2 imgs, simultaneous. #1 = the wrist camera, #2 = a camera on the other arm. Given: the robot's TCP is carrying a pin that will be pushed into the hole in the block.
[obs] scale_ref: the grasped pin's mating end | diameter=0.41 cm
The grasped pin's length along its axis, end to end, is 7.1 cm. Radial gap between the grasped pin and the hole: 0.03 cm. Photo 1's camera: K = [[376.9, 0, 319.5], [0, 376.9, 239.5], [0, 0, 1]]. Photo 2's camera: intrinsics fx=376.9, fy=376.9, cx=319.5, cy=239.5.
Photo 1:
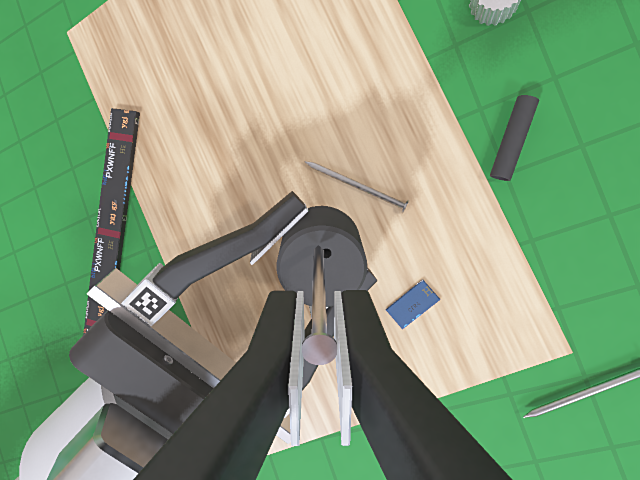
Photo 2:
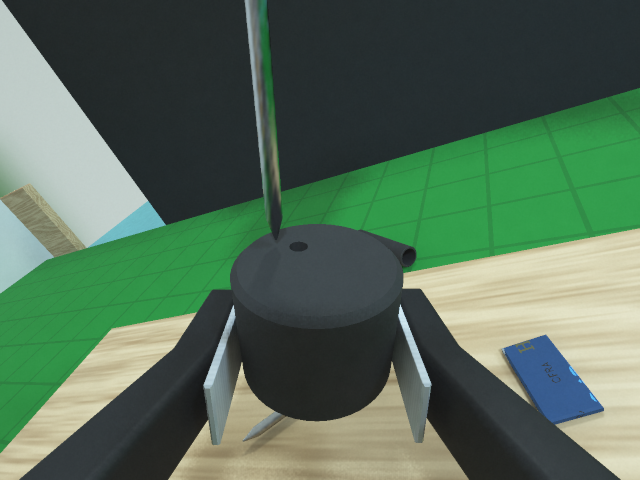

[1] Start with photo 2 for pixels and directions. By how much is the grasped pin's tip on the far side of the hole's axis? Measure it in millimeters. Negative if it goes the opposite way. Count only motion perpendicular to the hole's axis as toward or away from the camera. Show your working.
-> Photo 2: tip at (276, 239), hole at (298, 246)
Photo 1: tip at (318, 245), hole at (326, 253)
Let g be the gap along the axis, d the offset away from photo 2's camera, and s the offset to the right in photo 2
s ≈ -5.5 mm
In photo 2 it looks 1.9 mm out along the axis: 0.85 g + 0.53 d + 0.02 s = 1.9
In photo 1 it looks -3.4 mm out along the axis: 0.41 g - 0.64 d + 0.65 s = -3.4
Solving: g = 1.8 mm, d = 0.9 mm
Answer: 0.9
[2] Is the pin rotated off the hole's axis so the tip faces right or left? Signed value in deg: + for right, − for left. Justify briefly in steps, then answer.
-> Tip at (276, 239)
50 mm back along its center line: (256, 1)
If it were straight, that would be at (260, 1)
The difference has a component of 4.3 px left
At about 5.59 px/mm, that's 4.3 / 5.59 = 0.8 mm
Its tail end leans asin(0.8 / 50) = 1° that way, so its tip points right
Answer: 1
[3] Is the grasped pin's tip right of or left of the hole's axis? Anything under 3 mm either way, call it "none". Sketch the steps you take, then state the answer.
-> Tip at (276, 239), hole at (298, 246)
Gap along the axis ≈ 1.8 mm
Pushed straight in, it lands at (276, 245)
Its miss has a component of 22.0 px left
Scale that way ≈ 4.01 px/mm
Offset = 22.0 / 4.01 = 5.5 mm
Answer: left
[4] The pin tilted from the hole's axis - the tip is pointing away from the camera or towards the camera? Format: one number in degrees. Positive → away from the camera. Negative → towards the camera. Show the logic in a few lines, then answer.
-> If it were straight, the pin would be seen about 59° from end-on
It's seen about 60° from end-on
Its tail end leans 60 - 59 = 1° away from the camera, so its tip points towards the camera
Answer: -1
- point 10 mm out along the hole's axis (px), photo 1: (326, 263)
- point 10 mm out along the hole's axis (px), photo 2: (297, 210)
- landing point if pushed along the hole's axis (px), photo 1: (318, 244)
